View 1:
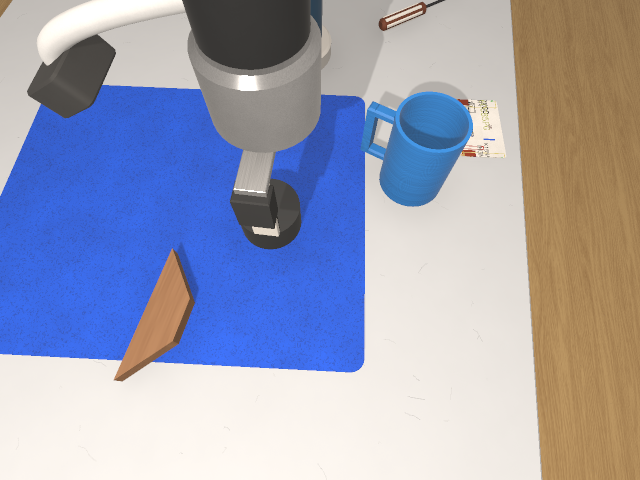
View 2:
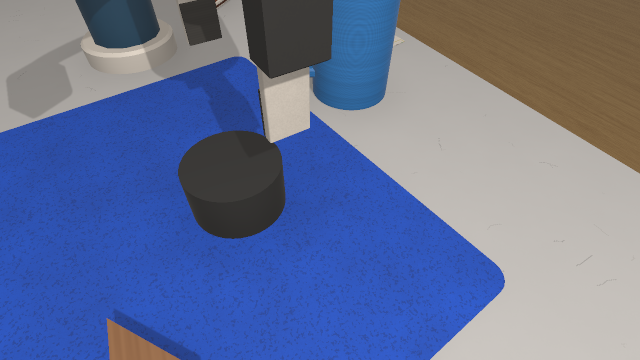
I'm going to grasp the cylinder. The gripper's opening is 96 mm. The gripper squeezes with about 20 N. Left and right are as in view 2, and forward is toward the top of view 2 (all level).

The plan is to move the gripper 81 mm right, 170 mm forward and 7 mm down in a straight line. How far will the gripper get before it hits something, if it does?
About 163 mm
